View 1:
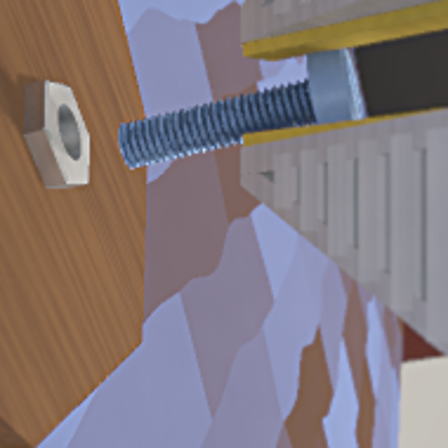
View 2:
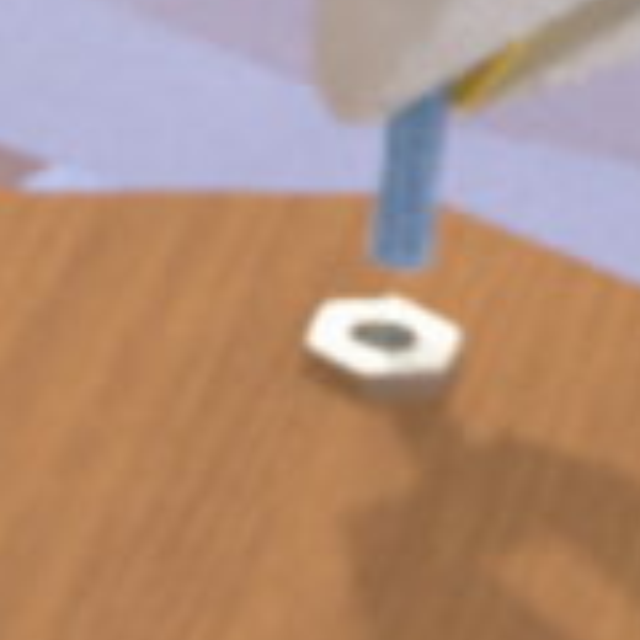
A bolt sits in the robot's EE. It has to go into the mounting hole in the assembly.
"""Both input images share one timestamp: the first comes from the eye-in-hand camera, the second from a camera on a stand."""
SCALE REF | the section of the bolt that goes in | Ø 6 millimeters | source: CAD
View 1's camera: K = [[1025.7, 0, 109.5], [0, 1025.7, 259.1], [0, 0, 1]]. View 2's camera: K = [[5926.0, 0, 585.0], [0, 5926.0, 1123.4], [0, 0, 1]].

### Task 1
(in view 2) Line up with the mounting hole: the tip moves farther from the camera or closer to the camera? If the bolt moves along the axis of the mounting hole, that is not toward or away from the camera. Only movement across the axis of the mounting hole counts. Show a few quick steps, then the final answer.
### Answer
View 2: tip at [400, 257], mounting hole at [383, 334]
View 1: tip at [125, 146], mounting hole at [69, 132]
Let g be the gap along the axis, d the offset away from view 2's camera, and s the offset to the right in view 2
s ≈ 0.9 mm
In view 2 it looks 7.3 mm out along the axis: 0.88 g + 0.47 d = 7.3
In view 1 it looks 3.4 mm across the axis (down is positive): 0.85 d + 0.52 s = 3.4
Solving: g = 6.5 mm, d = 3.4 mm
Answer: Closer
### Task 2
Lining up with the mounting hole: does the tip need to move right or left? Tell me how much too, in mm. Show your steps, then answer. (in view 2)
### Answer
Tip at [400, 257], mounting hole at [383, 334]
Gap along the axis ≈ 6.4 mm
Pushed straight in, it lands at [394, 318]
Its miss has a component of 9.6 px right
Scale that way ≈ 10.7 px/mm
Offset = 9.6 / 10.7 = 0.9 mm
Answer: Left, 0.9 mm
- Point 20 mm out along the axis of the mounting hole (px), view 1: [222, 94]
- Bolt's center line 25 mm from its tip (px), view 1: [323, 99]
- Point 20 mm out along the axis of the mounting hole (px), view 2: [403, 140]
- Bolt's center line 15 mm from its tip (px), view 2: [416, 111]
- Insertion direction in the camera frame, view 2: [-0.11, 0.81, 0.57]
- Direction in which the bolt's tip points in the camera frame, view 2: [-0.11, 0.81, 0.57]
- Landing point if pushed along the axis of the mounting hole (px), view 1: [79, 157]
